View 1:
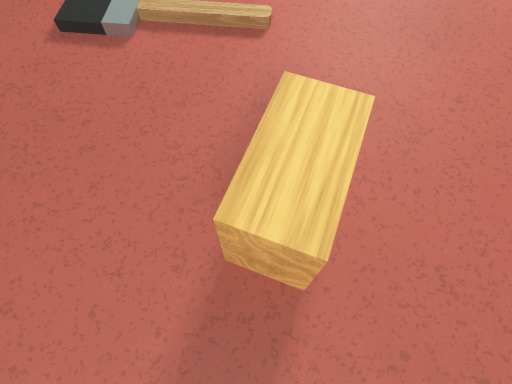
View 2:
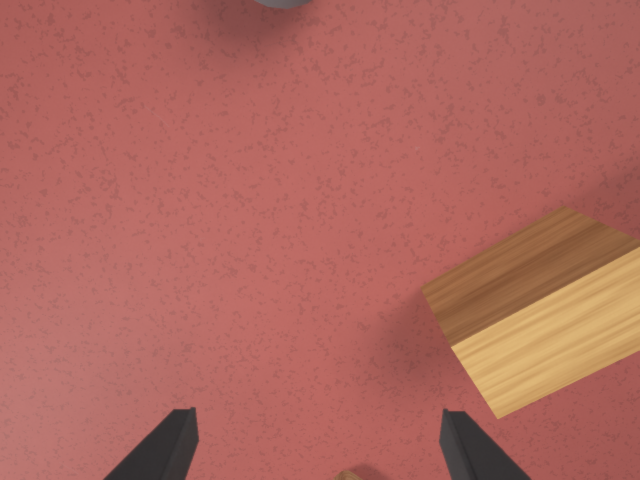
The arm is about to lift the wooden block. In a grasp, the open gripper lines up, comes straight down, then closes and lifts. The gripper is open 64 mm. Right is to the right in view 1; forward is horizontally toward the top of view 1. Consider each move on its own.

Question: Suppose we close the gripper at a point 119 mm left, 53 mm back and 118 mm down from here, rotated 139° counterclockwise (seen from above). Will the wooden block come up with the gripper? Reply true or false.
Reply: true

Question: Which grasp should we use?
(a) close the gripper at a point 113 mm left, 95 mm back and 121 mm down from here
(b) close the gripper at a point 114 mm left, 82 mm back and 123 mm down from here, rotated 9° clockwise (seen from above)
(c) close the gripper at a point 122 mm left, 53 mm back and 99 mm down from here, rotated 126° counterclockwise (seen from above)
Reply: (c)

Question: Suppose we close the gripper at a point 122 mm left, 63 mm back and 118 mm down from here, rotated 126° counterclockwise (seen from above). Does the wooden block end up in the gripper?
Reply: Yes.

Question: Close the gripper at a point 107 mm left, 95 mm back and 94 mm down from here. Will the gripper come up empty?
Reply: Yes.

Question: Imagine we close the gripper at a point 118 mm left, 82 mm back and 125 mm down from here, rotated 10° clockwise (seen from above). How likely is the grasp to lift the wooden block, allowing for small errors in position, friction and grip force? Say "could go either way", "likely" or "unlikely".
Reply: unlikely

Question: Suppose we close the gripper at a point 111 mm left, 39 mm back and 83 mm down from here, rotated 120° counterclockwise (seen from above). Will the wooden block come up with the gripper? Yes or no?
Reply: No

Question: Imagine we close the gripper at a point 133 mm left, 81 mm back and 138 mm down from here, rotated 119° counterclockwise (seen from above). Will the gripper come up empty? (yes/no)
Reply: no

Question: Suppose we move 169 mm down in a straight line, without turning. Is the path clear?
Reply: No

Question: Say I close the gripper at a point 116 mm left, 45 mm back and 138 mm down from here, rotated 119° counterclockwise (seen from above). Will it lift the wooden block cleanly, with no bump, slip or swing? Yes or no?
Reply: Yes

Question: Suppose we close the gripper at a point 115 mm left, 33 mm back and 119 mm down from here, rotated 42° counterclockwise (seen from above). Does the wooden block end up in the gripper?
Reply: No

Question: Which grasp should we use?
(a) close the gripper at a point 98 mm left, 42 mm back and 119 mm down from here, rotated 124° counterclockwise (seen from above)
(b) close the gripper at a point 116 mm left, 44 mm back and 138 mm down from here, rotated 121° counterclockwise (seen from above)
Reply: (b)
